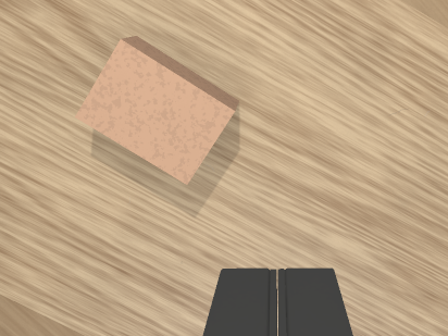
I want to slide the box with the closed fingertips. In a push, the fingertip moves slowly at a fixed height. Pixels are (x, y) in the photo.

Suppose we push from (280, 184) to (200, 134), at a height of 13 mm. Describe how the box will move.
It slides along with almost no turn.
